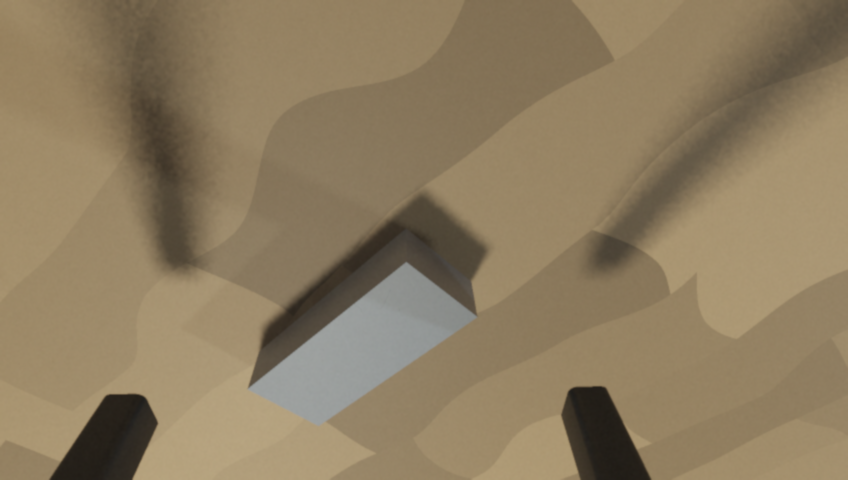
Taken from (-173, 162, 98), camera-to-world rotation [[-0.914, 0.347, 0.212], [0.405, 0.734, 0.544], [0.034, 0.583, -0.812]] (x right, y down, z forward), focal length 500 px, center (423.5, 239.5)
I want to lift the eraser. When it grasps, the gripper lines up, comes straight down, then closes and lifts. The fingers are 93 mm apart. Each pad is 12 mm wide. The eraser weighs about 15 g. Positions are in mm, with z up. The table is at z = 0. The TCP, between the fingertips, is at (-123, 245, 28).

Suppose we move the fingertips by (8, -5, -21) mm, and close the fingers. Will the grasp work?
Yes.
